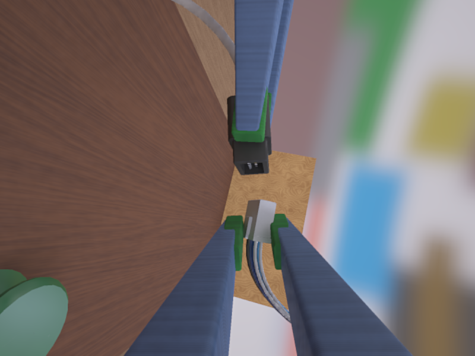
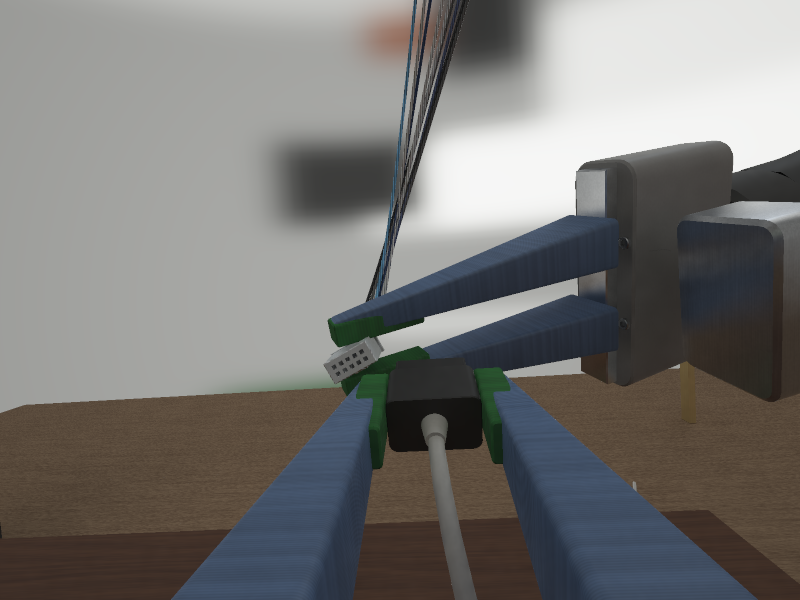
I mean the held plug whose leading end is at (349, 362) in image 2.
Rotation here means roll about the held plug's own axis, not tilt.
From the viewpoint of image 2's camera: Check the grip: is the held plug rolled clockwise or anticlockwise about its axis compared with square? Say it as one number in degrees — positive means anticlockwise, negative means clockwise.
+22
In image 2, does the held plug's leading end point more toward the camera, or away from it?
Toward
